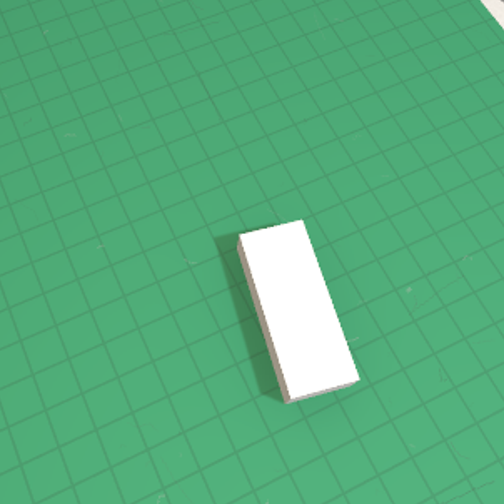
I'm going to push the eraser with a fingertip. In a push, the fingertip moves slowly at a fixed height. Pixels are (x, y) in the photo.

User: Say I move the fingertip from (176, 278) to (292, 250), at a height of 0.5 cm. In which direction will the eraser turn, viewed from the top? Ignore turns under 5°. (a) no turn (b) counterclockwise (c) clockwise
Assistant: c
